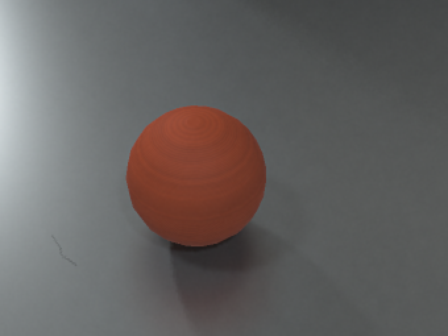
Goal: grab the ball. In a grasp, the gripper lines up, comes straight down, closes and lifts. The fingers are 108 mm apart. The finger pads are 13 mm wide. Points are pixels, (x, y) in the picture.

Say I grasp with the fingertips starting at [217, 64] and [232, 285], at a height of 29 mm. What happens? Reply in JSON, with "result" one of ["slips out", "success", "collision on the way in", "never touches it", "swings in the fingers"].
{"result": "success"}
